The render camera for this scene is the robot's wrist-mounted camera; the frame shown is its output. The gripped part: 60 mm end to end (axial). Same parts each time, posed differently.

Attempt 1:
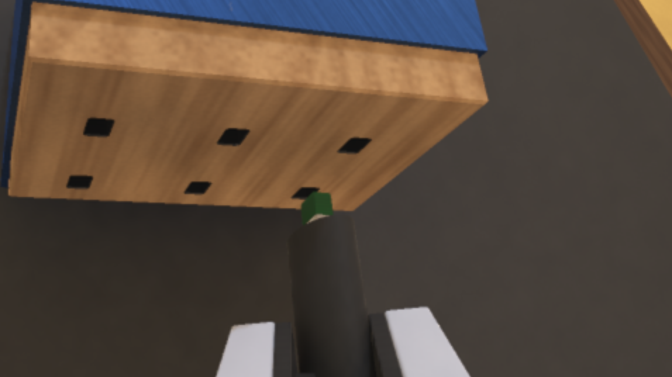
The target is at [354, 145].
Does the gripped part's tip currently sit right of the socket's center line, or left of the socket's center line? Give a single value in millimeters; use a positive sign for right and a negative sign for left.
-7.0

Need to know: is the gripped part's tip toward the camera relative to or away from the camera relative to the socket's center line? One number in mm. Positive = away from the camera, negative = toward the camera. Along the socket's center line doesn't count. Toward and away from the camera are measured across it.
-5.0

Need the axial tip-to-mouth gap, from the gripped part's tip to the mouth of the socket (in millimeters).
9.9 mm

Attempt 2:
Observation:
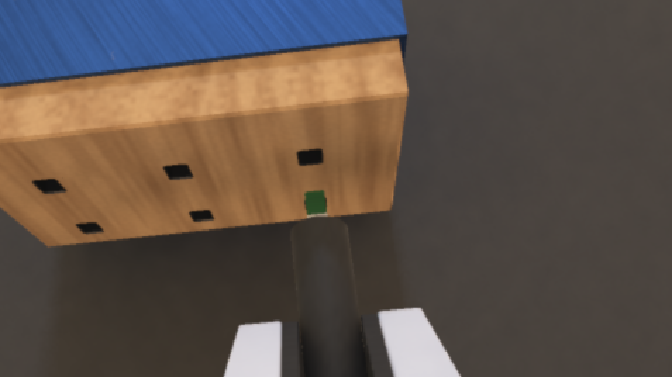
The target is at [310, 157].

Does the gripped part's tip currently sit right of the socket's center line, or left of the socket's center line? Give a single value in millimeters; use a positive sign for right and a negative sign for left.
0.0

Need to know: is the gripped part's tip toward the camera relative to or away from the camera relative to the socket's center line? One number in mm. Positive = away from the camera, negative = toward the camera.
0.0

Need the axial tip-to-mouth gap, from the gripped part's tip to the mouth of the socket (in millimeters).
6.3 mm
